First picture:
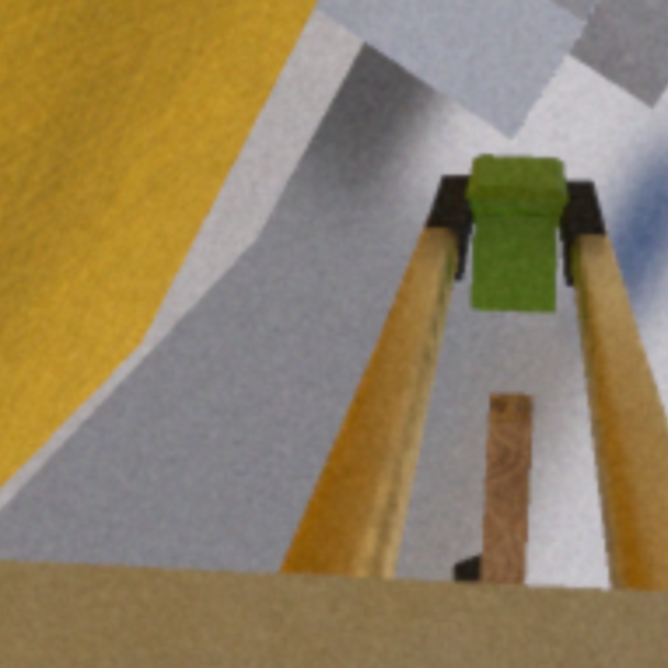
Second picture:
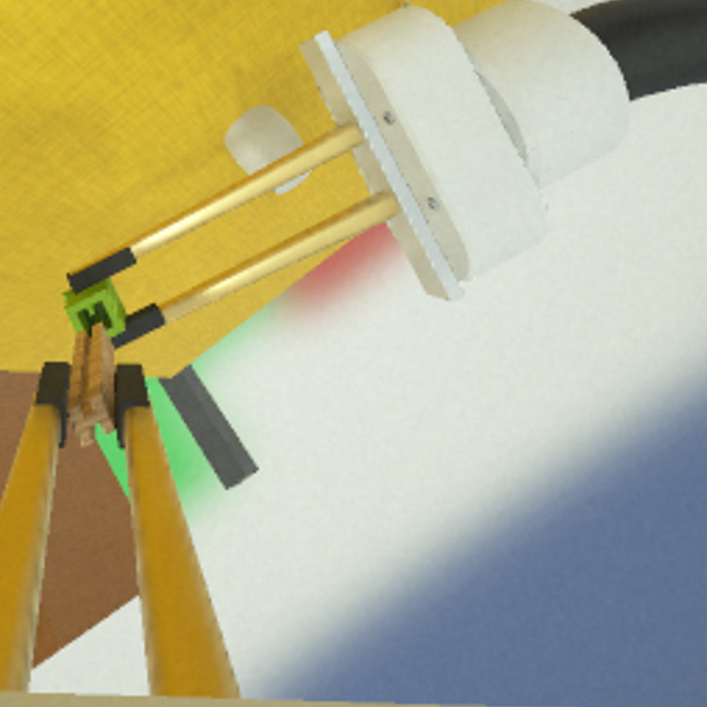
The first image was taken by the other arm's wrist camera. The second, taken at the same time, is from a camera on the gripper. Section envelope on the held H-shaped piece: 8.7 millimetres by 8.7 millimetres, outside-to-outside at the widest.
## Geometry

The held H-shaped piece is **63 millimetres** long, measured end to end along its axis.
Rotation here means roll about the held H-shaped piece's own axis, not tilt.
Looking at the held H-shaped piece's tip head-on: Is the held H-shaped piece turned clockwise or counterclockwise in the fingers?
clockwise

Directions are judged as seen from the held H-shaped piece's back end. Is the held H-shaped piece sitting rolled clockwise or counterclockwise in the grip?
counterclockwise

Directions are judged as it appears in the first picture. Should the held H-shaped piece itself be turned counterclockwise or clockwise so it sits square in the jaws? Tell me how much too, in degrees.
26.7° counterclockwise

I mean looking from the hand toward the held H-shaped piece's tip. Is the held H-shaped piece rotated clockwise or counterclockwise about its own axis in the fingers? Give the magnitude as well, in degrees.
26.7° counterclockwise

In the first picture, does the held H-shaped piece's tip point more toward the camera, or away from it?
toward
